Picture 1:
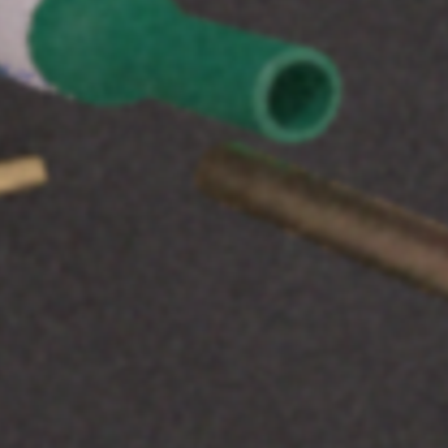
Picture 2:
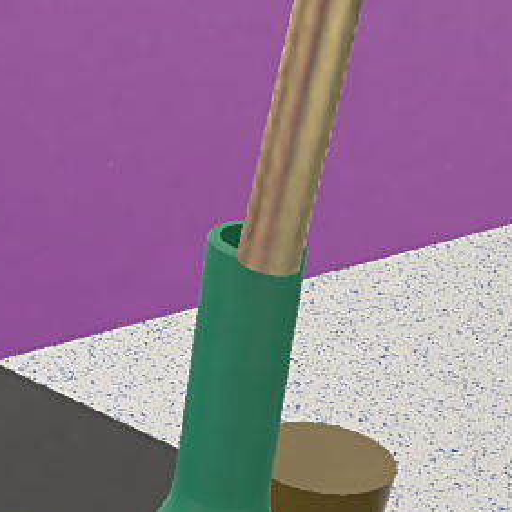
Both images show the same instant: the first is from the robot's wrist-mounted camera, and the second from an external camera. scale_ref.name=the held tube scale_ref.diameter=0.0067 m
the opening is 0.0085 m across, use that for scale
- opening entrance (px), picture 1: (300, 96)
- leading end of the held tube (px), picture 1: (222, 170)
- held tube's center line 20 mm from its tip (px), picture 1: (340, 219)
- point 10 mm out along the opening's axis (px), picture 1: (352, 112)
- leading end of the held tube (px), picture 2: (267, 262)
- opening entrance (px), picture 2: (258, 238)
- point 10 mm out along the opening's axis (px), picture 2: (270, 153)
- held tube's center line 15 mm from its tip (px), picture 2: (299, 127)
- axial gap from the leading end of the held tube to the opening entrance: 3 mm
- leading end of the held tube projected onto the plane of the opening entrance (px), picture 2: (264, 284)
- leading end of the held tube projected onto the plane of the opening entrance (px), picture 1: (209, 165)
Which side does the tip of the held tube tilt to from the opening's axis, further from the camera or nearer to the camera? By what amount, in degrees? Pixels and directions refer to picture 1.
nearer, 4°
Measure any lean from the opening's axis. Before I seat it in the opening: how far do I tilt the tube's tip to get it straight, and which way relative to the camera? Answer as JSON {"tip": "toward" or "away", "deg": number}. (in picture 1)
{"tip": "away", "deg": 4}
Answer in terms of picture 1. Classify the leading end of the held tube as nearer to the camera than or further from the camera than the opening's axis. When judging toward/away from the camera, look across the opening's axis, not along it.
nearer
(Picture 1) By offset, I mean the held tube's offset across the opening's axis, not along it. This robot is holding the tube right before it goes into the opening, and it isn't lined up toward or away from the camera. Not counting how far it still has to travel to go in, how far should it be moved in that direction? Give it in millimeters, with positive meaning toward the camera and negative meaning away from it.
-7 mm
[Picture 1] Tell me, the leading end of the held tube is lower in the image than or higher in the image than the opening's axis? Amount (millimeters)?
lower, 10 mm
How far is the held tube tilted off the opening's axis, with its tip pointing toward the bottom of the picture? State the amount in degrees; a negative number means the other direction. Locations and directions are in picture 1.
-2
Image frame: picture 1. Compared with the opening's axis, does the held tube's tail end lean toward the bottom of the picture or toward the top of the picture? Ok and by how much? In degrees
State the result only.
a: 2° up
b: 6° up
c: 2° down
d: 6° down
c
